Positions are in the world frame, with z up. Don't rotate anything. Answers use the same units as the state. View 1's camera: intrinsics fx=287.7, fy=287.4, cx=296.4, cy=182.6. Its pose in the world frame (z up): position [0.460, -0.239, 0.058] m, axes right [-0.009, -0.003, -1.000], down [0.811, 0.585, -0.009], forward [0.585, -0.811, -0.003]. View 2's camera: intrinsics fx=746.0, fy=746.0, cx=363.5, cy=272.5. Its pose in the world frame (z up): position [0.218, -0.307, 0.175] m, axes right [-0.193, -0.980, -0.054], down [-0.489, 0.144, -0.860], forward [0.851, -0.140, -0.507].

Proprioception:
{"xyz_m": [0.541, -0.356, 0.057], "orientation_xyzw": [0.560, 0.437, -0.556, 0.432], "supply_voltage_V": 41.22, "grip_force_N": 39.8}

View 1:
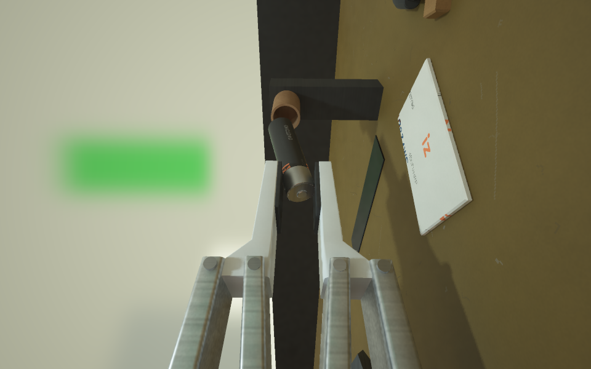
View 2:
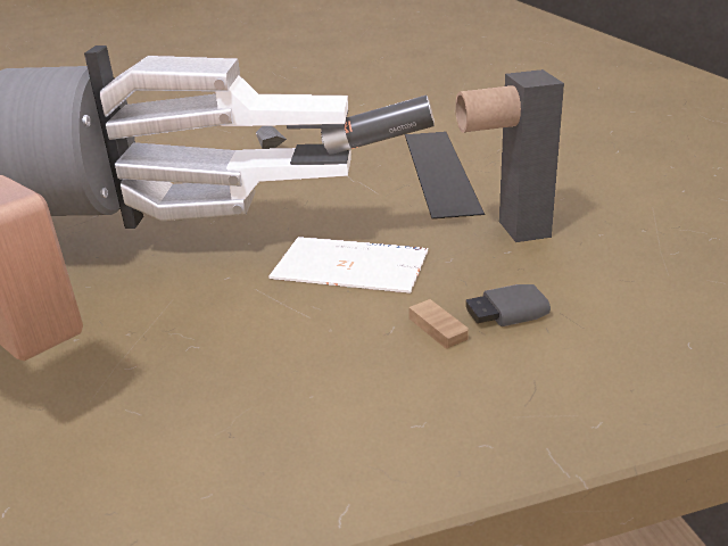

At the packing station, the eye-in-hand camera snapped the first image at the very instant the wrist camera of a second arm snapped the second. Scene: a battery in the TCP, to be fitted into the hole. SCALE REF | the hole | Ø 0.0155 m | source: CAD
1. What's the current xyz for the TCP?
[0.541, -0.356, 0.057]
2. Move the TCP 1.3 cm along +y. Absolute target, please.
[0.541, -0.343, 0.057]
